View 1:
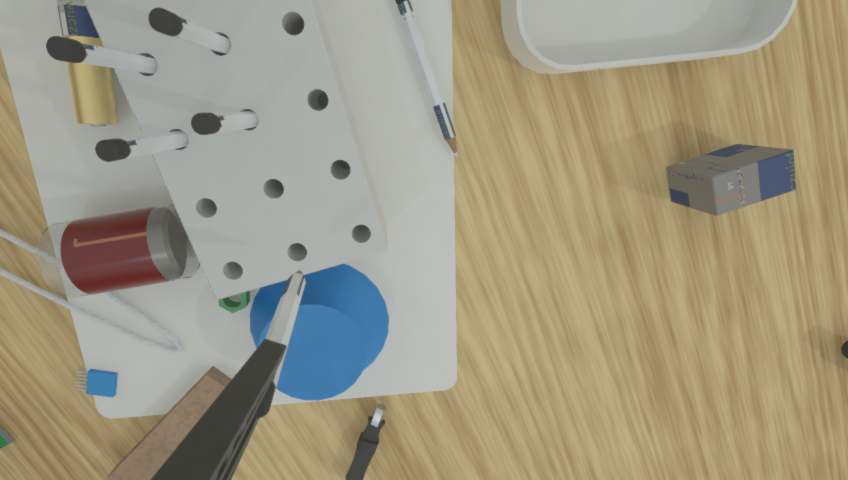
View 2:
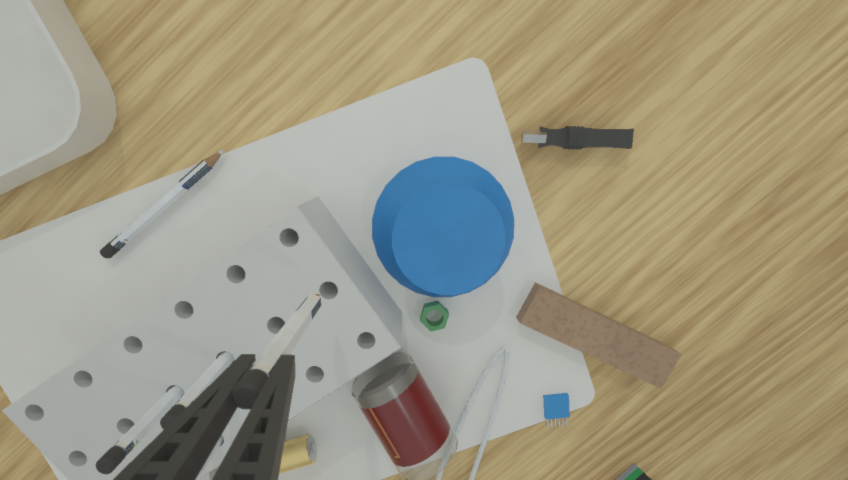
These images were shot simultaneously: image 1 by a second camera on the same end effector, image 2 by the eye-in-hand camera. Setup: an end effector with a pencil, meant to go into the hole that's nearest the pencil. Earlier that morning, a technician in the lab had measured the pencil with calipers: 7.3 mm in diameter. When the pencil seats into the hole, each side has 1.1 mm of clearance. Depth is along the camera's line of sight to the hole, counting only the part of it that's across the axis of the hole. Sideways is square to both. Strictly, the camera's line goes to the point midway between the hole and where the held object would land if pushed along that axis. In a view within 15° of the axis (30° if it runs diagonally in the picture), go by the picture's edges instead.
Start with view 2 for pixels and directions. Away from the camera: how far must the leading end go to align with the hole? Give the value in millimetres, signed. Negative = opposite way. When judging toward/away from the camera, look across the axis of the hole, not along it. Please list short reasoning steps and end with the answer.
View 2: leading end at [318, 294], hole at [328, 290]
View 1: leading end at [300, 270], hole at [297, 252]
Let g be the gap along the axis, d the offset away from view 2's camera, and s the offset to the right in view 2
s ≈ -3.0 mm
In view 2 it looks 3.6 mm out along the axis: 0.33 g + 0.94 d + 0.02 s = 3.6
In view 1 it looks 6.4 mm out along the axis: 0.34 g - 0.31 d + 0.89 s = 6.4
Solving: g = 22.9 mm, d = -4.1 mm
Answer: 4.1
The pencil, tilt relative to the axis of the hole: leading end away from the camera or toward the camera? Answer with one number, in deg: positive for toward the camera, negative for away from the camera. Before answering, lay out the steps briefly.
If it were straight, the pencil would be seen about 20° from end-on
It's seen about 18° from end-on
Its back end leans 20 - 18 = 2° toward the camera, so its leading end points away from the camera
Answer: -2
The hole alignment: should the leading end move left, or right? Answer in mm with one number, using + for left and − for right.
-3.0
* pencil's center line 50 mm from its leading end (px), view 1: [283, 321]
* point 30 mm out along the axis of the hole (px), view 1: [285, 273]
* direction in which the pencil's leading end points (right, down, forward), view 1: [-0.14, -0.29, 0.95]
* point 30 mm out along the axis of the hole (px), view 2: [317, 310]
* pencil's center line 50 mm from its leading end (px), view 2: [291, 331]
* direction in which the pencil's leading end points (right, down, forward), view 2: [-0.04, -0.14, 0.99]
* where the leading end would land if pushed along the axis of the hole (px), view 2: [327, 280]
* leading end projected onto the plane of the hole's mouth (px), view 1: [307, 254]
